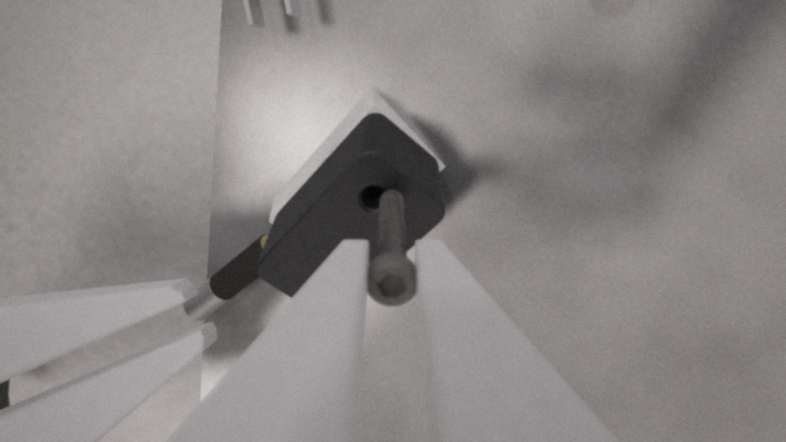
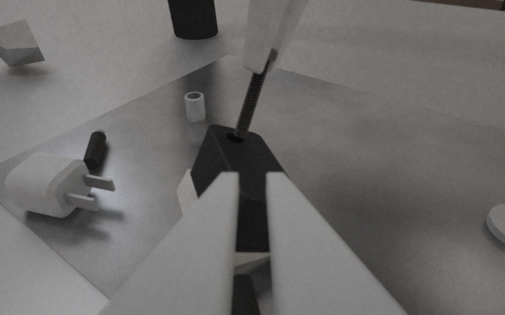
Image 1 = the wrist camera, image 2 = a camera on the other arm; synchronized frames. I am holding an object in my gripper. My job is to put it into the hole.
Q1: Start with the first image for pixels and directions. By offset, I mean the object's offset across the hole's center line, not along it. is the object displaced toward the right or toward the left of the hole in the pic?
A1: toward the right
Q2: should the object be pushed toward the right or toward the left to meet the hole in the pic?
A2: toward the left
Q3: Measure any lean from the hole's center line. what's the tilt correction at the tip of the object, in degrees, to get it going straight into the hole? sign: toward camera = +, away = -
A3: +7°
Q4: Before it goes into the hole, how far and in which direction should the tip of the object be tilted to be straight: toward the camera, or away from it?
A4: 7° toward the camera
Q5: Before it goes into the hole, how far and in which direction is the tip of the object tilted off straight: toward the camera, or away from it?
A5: 7° away from the camera
